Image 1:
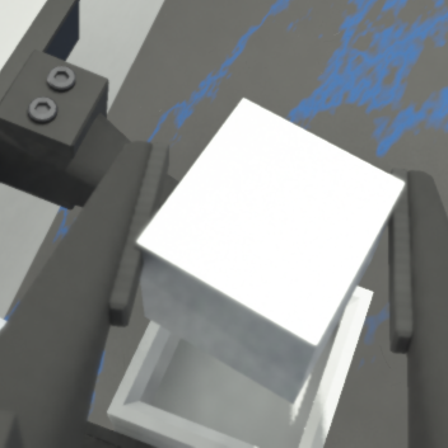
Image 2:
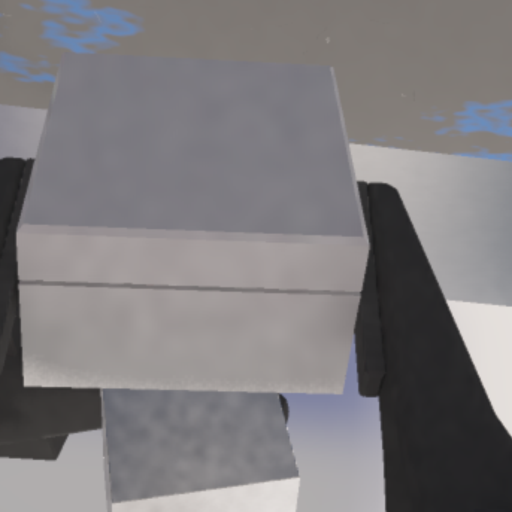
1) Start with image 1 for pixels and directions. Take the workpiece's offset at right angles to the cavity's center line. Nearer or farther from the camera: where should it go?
nearer
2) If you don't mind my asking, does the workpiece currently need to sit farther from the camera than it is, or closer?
closer
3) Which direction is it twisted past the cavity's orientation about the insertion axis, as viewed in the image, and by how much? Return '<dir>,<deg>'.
clockwise,9
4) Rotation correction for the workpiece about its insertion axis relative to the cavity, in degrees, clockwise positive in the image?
-9
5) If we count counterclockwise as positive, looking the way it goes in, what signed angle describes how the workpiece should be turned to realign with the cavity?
9°
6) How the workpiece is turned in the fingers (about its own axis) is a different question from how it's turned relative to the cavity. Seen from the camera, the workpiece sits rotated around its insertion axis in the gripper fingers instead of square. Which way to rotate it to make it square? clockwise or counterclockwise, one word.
counterclockwise
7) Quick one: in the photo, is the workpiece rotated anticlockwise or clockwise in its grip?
It's rotated clockwise in its grip.
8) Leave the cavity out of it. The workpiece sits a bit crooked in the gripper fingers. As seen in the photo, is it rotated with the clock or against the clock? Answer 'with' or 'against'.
with
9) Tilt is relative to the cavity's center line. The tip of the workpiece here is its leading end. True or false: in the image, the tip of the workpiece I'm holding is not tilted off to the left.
False
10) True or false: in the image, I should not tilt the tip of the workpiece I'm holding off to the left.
True
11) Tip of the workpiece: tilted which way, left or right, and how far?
2° to the left
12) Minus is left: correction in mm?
-1.6 mm
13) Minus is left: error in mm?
1.6 mm
